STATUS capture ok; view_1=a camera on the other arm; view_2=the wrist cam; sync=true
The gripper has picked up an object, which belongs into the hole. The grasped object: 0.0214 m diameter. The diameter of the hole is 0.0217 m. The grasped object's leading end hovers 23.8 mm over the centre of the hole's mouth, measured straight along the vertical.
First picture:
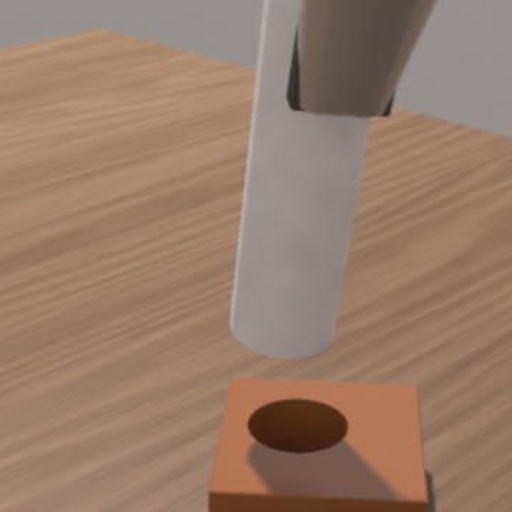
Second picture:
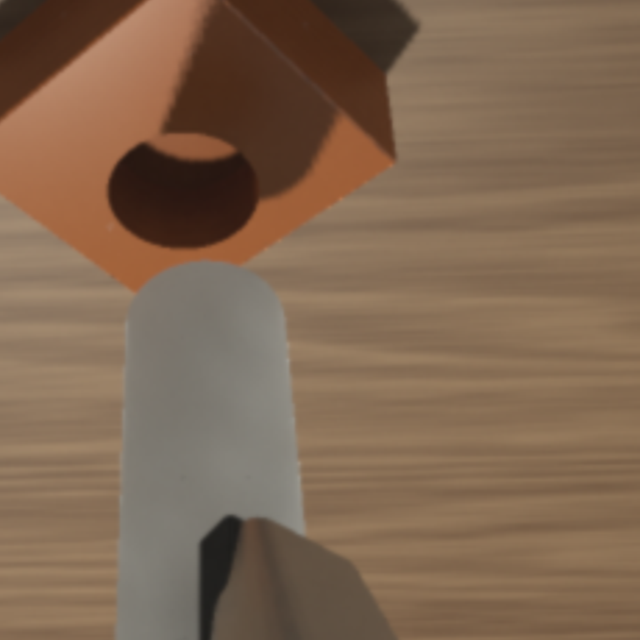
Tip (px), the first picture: (281, 327)
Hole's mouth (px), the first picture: (298, 425)
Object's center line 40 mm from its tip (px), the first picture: (306, 150)
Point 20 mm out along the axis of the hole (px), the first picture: (299, 342)
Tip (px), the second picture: (205, 326)
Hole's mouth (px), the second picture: (183, 193)
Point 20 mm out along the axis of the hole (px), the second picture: (183, 294)
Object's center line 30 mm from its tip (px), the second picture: (210, 479)
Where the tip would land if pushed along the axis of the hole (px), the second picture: (204, 206)
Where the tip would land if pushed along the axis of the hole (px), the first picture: (280, 425)
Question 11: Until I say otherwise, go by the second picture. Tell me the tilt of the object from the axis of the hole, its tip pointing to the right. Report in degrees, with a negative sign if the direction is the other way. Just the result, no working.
-1
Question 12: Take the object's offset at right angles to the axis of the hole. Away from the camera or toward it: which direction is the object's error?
Away from the camera.
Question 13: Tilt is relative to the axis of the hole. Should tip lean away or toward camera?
toward
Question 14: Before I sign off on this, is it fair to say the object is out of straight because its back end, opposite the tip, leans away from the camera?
No
